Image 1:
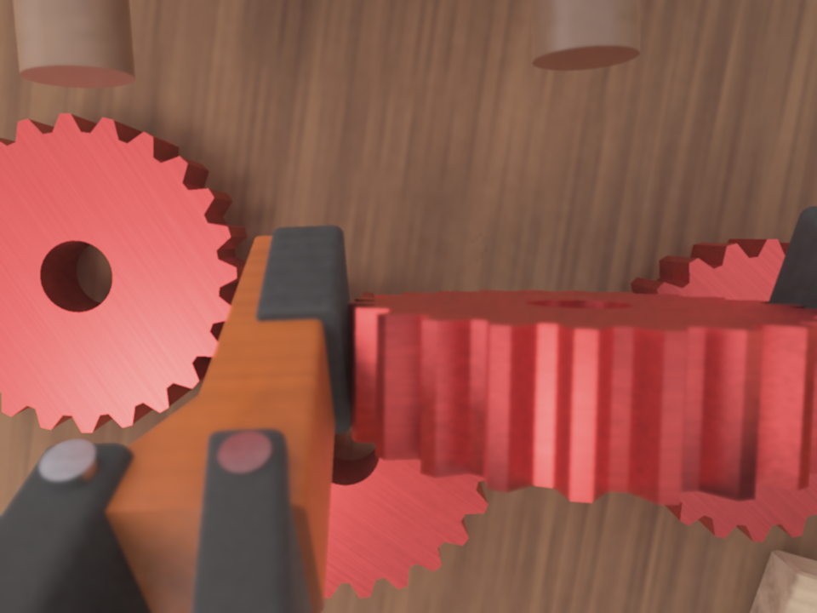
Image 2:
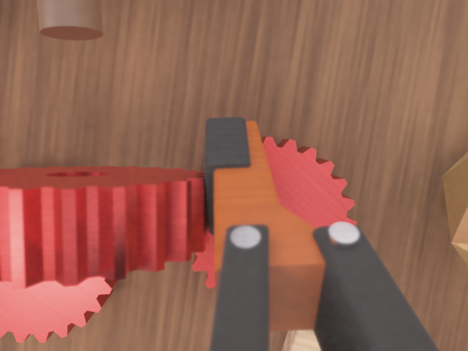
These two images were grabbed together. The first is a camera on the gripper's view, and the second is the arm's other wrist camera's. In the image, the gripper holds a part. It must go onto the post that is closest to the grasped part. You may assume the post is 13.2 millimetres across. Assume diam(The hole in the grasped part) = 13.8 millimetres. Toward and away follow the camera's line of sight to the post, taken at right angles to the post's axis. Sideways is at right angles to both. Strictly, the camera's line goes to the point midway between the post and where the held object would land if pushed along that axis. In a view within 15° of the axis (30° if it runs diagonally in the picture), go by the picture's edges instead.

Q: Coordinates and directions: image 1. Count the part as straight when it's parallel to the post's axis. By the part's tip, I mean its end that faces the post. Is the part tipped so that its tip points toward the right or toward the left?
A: Its tip points toward the right.
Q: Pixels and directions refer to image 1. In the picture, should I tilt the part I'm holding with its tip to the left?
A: Yes
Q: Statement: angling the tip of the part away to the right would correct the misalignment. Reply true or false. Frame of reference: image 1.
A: false
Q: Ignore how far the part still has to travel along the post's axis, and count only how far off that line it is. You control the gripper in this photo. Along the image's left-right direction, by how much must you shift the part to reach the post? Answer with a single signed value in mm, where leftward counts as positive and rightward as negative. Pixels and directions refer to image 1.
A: -1.2 mm
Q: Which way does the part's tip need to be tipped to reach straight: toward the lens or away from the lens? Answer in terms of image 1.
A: Toward the lens, by 2°.
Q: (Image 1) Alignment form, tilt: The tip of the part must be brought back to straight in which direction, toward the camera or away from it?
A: The tip must be brought back 2° toward the camera.
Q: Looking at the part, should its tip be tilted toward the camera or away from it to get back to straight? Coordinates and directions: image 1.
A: toward
